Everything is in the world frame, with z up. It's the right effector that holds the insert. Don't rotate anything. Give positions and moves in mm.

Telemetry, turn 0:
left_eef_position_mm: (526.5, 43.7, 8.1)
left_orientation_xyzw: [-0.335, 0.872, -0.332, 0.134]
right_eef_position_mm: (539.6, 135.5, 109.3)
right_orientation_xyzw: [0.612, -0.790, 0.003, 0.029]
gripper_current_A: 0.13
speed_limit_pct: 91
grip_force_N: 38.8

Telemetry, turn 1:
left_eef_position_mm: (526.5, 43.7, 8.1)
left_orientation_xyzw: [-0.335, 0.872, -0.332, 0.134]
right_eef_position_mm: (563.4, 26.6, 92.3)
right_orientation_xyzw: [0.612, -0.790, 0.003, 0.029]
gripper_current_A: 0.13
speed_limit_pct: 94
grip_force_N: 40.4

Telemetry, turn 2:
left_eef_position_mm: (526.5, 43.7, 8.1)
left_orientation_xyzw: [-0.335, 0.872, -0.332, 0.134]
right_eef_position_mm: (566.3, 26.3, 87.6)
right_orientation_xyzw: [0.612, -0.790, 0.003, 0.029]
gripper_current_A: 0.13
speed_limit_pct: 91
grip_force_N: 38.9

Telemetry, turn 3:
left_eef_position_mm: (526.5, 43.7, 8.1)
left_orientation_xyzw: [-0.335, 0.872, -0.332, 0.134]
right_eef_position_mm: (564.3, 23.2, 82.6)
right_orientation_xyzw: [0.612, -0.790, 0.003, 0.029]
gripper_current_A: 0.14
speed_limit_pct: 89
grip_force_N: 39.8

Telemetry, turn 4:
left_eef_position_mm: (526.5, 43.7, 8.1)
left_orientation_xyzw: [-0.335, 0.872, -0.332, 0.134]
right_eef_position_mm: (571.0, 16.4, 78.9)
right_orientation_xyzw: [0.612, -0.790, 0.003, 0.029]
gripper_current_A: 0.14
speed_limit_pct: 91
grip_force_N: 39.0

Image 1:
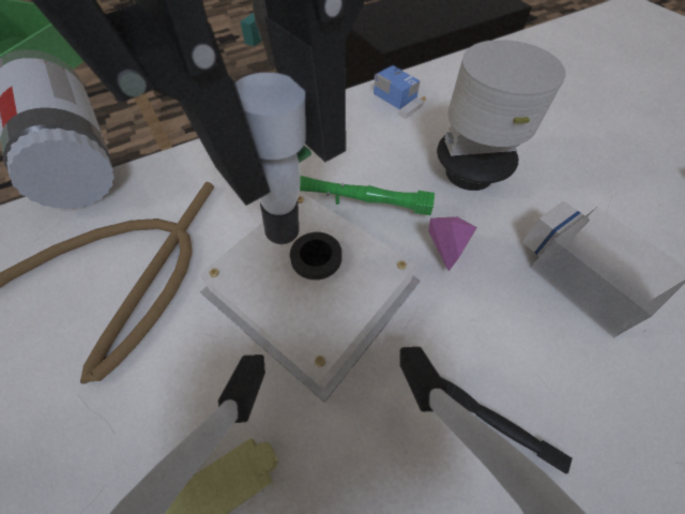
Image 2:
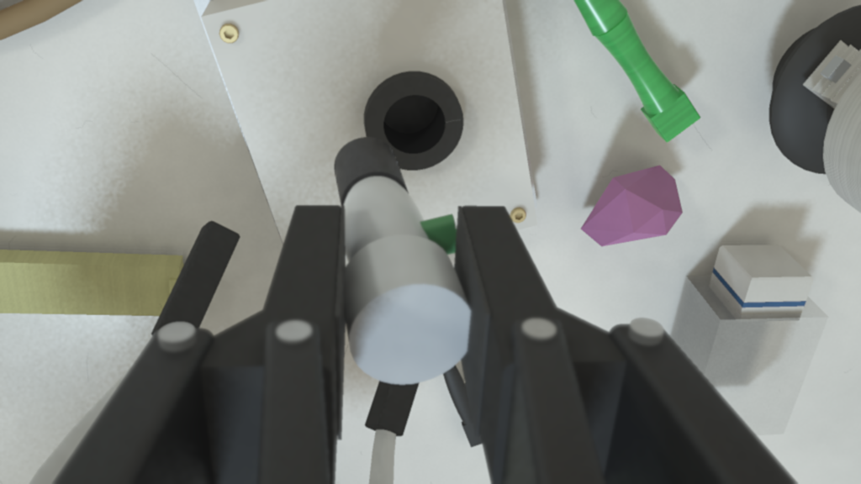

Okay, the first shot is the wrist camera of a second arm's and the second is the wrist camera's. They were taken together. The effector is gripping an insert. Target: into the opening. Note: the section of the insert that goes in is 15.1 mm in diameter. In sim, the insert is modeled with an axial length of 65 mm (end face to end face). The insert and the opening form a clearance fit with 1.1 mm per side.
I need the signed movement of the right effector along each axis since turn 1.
(7.6, -10.2, -13.4)
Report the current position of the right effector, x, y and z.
(571.0, 16.4, 78.9)
